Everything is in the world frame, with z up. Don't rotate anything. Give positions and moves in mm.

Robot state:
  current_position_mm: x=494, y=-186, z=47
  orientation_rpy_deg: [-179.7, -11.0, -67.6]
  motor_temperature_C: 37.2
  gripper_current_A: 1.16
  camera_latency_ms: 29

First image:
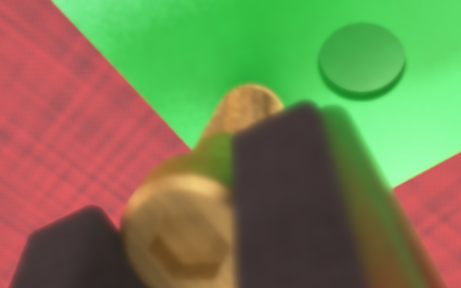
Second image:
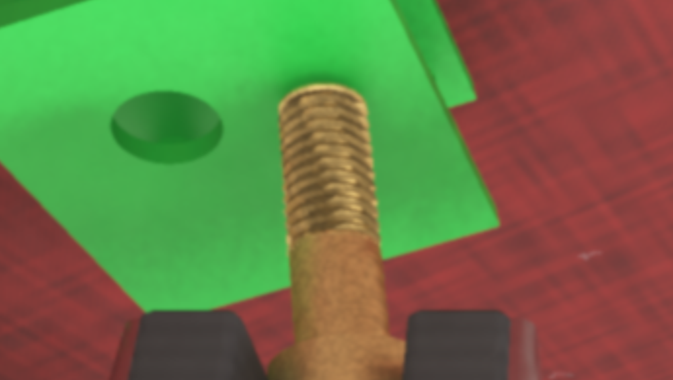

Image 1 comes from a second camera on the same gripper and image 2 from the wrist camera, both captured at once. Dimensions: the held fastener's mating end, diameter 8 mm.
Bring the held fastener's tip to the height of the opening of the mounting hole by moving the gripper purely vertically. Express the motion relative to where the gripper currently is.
x=0, y=0, z=-1
